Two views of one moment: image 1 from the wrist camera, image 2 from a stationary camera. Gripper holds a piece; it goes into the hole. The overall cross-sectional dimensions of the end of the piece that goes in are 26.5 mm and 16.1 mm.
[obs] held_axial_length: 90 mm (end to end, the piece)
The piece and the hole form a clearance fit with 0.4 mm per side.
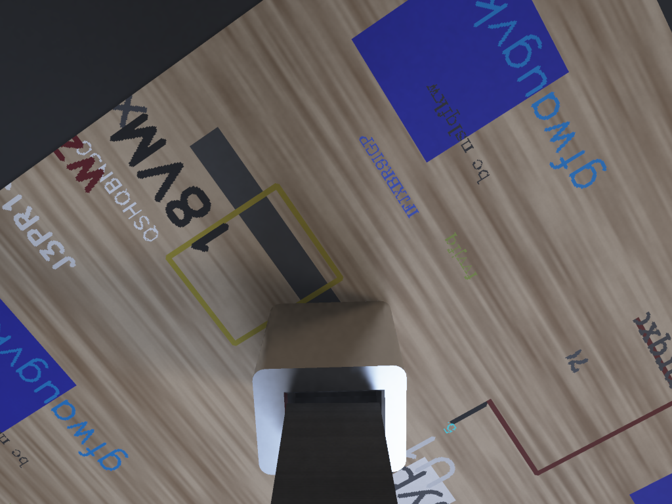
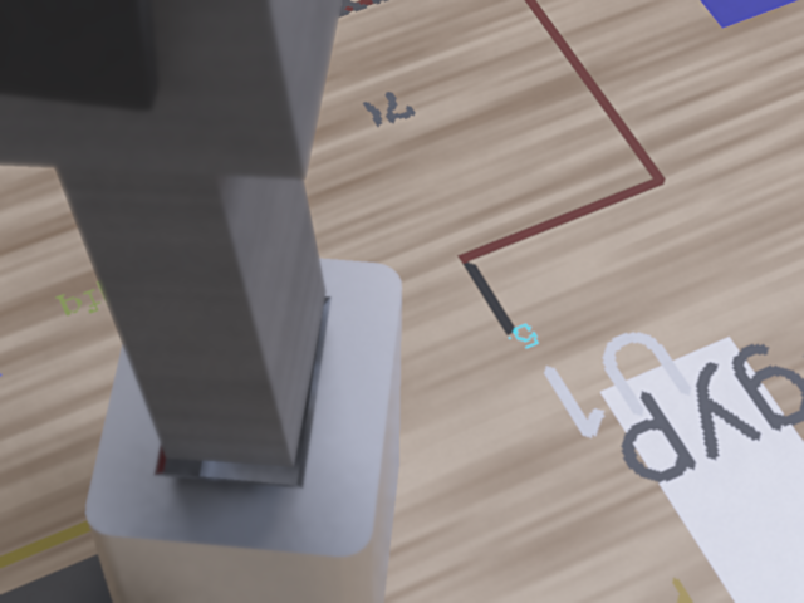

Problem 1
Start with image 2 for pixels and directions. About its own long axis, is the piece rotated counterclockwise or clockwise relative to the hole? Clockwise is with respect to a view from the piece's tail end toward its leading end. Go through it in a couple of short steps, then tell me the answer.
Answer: Across its leading end, its midline runs from (196, 373) to (303, 380)
Matched to the hole, that would run from (196, 374) to (303, 378)
So it's rolled about 2° clockwise
Answer: clockwise
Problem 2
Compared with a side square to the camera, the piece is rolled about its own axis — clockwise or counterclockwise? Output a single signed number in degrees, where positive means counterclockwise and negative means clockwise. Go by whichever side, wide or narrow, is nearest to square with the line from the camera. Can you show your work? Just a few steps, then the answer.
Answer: Across its leading end, its midline runs from (196, 373) to (303, 380)
Square to the camera, that would run from (196, 391) to (302, 361)
So it's rolled about 23° clockwise
Answer: -23
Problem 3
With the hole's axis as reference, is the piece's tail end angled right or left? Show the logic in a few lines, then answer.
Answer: Leading end at (249, 376)
50 mm back along its center line: (175, 116)
If it were straight, that would be at (218, 122)
The difference has a component of 41.9 px left
At about 9.65 px/mm, that's 41.9 / 9.65 = 4.3 mm
Its tail end leans asin(4.3 / 50) = 5° that way, so its leading end points right
Answer: left
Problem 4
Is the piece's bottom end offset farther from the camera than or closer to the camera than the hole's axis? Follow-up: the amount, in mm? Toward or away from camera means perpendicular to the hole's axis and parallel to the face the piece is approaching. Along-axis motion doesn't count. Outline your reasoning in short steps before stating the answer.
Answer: Image 2: leading end at (249, 376), hole at (245, 382)
Image 1: leading end at (333, 427), hole at (335, 419)
Let g be the gap along the axis, d the offset away from image 2's camera, and s the offset to the right in image 2
s ≈ 0.6 mm
In image 2 it looks 0.7 mm out along the axis: 0.53 g + 0.85 d = 0.7
In image 1 it looks 2.2 mm out along the axis: 0.54 g - 0.23 d + 0.81 s = 2.2
Solving: g = 2.8 mm, d = -0.9 mm
Answer: closer, 0.9 mm
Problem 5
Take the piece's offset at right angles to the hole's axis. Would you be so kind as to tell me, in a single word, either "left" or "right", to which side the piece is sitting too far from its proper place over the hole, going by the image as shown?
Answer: right
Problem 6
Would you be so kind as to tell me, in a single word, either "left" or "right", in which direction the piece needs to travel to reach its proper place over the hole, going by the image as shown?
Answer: left
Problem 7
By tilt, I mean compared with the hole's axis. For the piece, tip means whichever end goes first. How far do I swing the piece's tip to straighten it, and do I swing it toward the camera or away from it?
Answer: 2°, away from the camera
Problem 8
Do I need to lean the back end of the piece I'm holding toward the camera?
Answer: Yes.
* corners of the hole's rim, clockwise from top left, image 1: (287, 394), (381, 392), (382, 442), (290, 445)
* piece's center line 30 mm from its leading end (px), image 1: (333, 488)
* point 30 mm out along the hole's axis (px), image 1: (335, 488)
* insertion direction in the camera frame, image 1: [0.00, -0.30, 0.96]
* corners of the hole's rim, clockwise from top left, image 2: (198, 291), (323, 301), (296, 481), (162, 469)
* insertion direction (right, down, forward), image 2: [-0.01, 0.56, 0.83]
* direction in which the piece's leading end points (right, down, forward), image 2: [0.08, 0.58, 0.81]
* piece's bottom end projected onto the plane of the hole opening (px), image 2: (251, 387)
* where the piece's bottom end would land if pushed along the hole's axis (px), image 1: (333, 421)
